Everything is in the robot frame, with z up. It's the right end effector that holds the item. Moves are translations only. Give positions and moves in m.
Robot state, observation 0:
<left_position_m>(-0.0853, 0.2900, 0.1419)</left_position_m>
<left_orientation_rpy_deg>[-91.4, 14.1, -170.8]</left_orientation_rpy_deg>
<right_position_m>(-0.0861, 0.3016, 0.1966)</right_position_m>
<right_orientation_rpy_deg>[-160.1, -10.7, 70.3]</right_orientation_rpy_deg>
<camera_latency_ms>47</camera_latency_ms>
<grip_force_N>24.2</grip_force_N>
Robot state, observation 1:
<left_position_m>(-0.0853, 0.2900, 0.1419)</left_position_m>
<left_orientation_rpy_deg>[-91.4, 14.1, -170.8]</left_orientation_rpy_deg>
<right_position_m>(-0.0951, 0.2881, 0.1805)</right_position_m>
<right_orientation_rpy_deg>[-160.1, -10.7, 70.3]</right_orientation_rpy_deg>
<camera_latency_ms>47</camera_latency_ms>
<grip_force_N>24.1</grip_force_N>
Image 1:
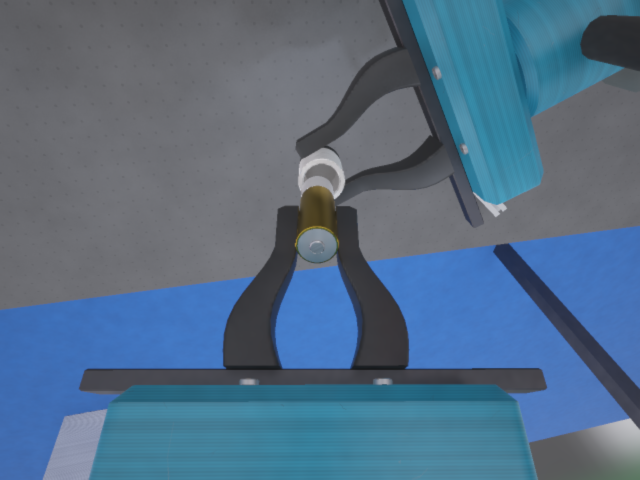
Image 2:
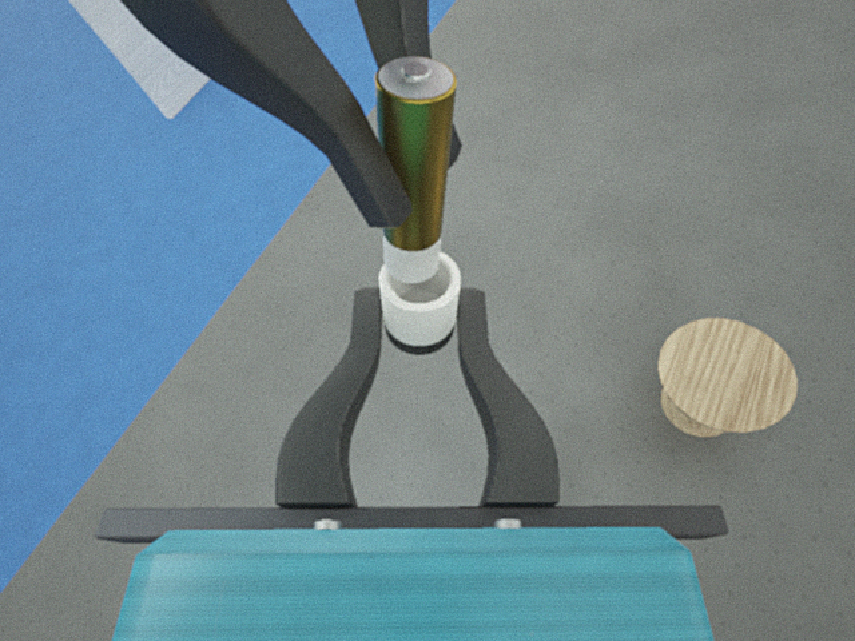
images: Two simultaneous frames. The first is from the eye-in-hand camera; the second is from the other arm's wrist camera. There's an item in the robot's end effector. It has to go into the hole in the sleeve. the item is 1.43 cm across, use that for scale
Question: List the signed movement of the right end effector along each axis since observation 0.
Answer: (-0.0090, -0.0135, -0.0161)

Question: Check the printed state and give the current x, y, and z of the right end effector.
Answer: (-0.0951, 0.2881, 0.1805)
